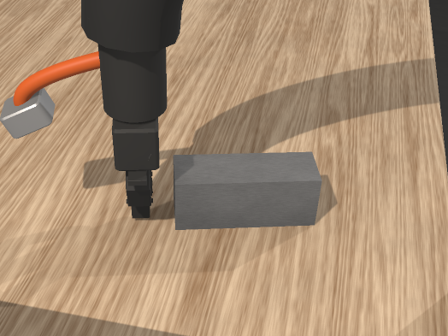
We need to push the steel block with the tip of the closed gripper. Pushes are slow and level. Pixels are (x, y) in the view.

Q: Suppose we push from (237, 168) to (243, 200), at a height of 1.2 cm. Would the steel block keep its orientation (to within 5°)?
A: Yes.

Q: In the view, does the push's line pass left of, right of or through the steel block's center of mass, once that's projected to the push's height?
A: Through it

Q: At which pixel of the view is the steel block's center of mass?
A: (244, 190)

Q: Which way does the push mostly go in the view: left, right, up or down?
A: down
